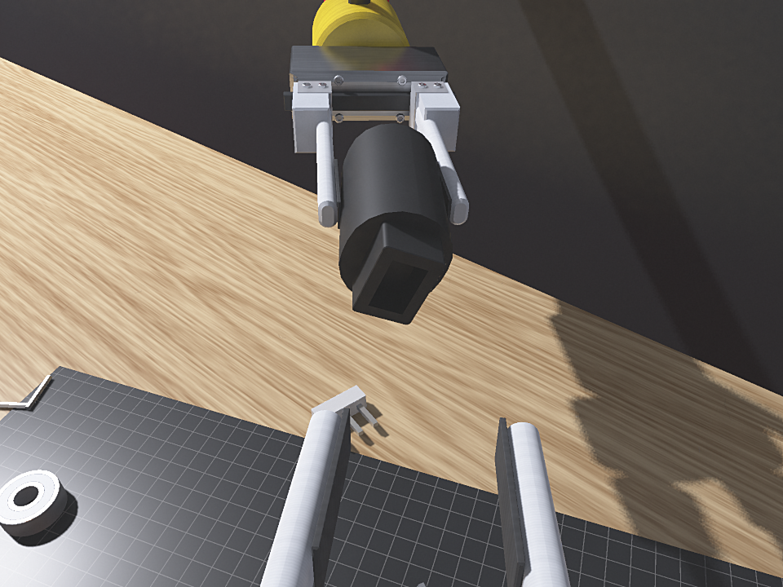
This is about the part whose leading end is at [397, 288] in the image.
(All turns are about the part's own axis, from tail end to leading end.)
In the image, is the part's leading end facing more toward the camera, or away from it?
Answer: toward

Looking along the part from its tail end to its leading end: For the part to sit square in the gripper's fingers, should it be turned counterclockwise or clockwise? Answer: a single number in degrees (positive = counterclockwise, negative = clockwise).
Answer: -20

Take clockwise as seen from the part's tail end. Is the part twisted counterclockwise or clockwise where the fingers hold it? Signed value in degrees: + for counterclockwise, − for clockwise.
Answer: 20

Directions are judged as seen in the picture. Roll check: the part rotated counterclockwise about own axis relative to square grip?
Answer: no
